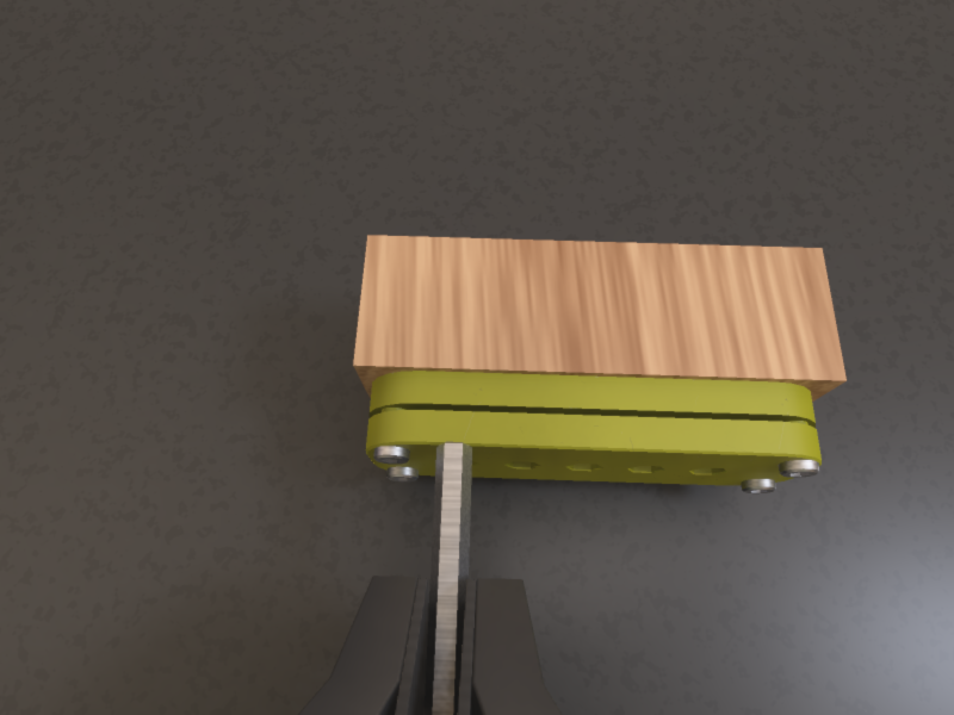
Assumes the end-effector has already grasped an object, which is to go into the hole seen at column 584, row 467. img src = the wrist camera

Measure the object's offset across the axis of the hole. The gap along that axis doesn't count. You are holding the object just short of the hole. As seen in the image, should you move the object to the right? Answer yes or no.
Yes
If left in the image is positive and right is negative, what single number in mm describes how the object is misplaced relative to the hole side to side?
+23.2 mm
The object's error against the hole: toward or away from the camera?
Toward
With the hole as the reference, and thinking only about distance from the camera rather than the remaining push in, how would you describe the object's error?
Closer to the camera than the target
